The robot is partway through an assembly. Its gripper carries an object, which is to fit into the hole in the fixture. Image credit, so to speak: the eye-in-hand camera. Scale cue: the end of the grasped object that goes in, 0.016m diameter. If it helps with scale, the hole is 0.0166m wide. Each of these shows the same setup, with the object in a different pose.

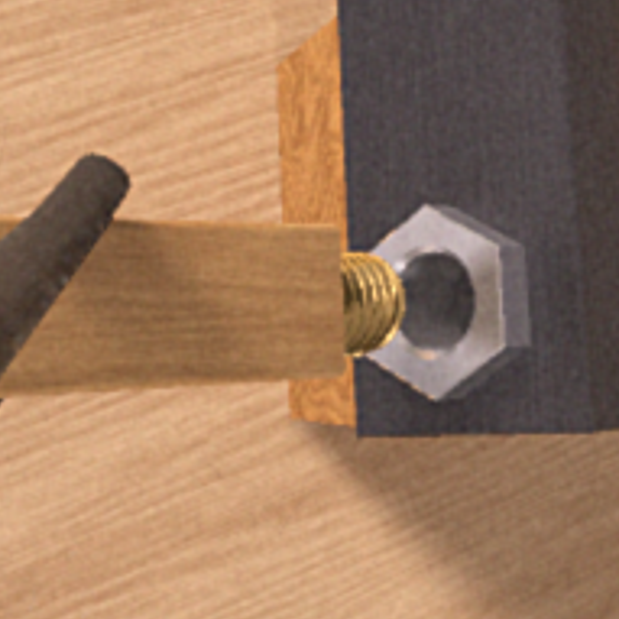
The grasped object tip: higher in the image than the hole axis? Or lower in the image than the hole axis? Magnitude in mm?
0.0 mm

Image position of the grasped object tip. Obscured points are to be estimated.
(365, 303)

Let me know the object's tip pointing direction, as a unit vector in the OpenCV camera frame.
[0.52, 0.09, 0.85]

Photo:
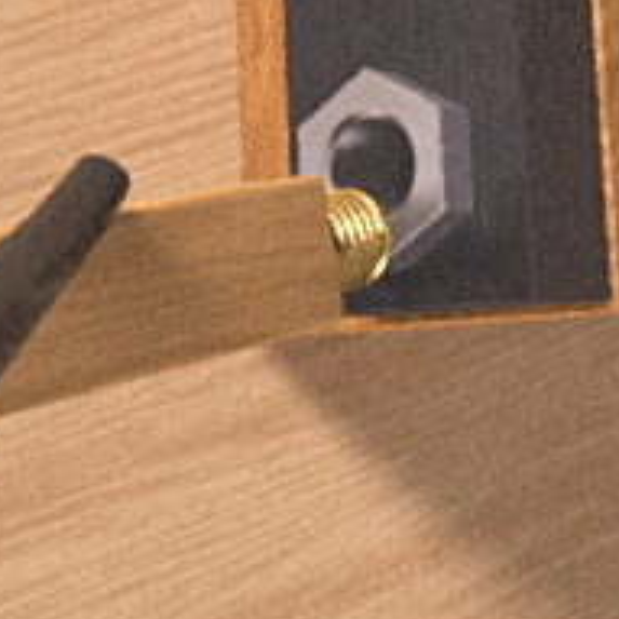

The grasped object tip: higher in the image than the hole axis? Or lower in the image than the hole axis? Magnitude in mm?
11.1 mm lower

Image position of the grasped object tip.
(350, 237)

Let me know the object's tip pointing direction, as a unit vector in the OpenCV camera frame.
[0.48, -0.07, 0.88]

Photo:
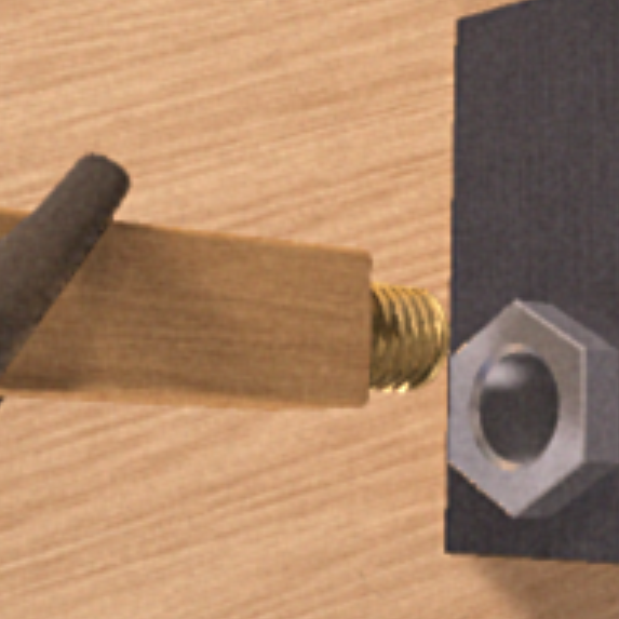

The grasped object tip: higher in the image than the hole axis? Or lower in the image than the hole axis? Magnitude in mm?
8.8 mm higher

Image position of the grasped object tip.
(414, 339)

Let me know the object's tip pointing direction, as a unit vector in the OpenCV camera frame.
[0.65, 0.16, 0.74]

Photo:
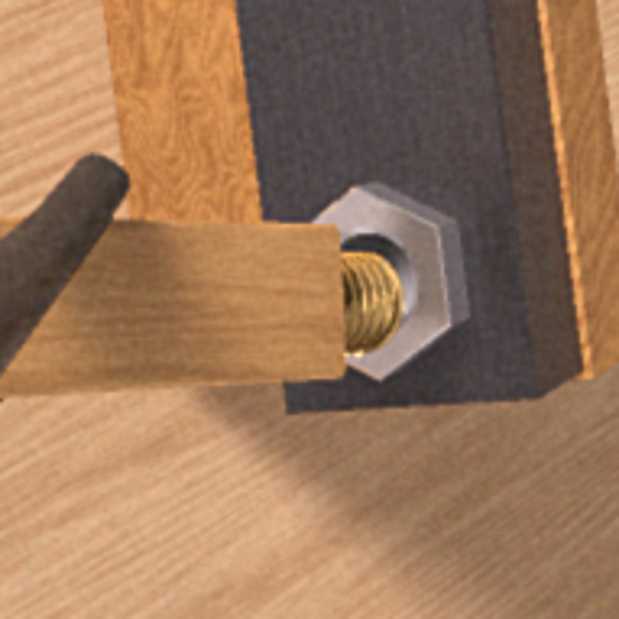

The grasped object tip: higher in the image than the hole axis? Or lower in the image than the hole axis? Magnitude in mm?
3.0 mm lower

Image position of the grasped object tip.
(365, 303)

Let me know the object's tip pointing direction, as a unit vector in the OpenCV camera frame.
[0.52, 0.09, 0.85]

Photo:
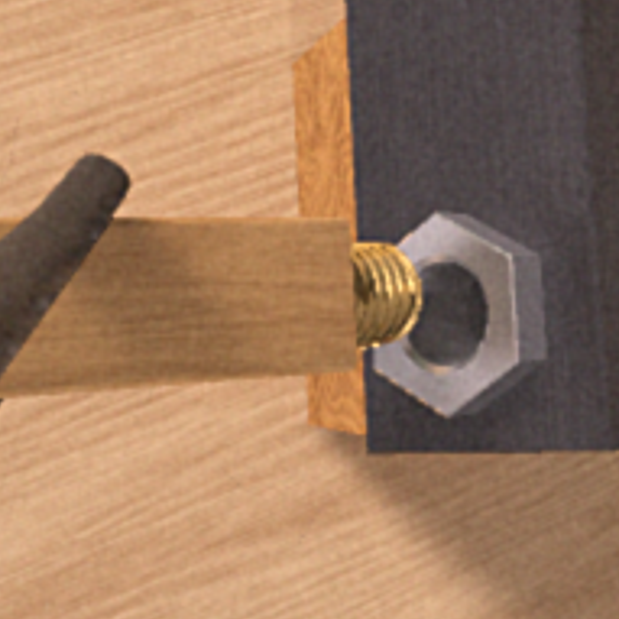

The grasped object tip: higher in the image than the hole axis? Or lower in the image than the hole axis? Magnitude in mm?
3.3 mm higher

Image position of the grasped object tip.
(383, 294)

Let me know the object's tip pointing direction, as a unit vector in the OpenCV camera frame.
[0.57, 0.06, 0.82]

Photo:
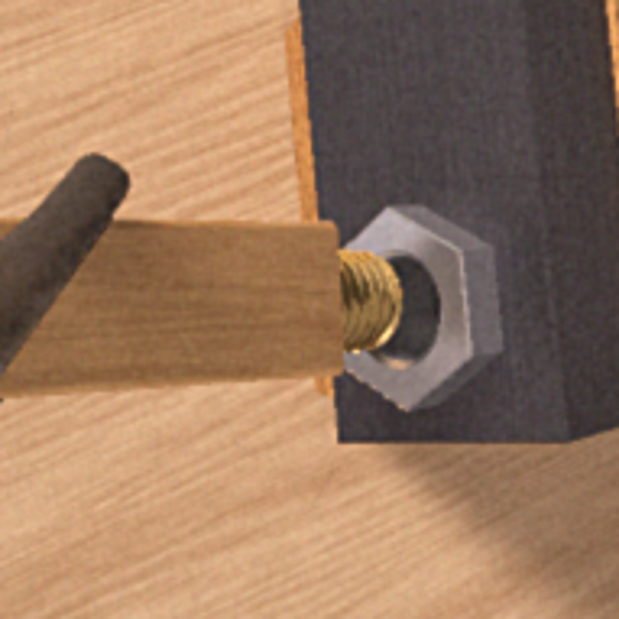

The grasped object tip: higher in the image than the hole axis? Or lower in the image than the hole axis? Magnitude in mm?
1.9 mm higher

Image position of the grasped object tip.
(362, 300)

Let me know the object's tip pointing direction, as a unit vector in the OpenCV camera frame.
[0.52, 0.08, 0.85]

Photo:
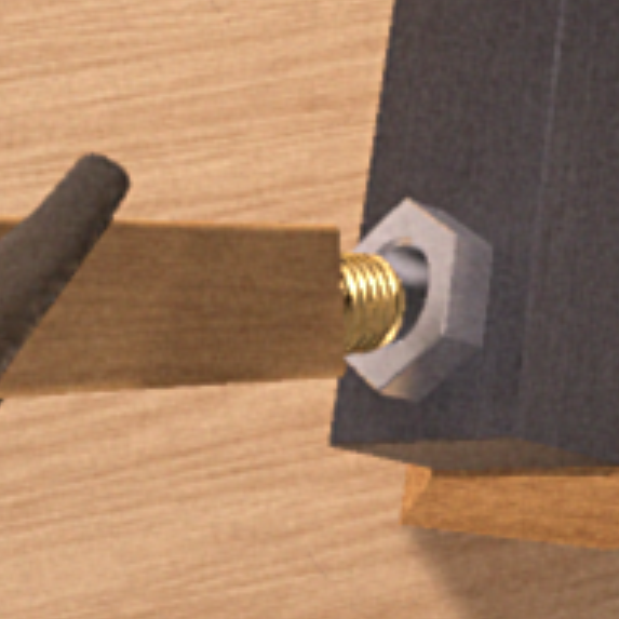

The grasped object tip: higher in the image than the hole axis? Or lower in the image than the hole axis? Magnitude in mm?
2.8 mm lower

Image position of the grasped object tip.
(365, 303)

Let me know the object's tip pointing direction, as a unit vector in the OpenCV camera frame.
[0.52, 0.09, 0.85]
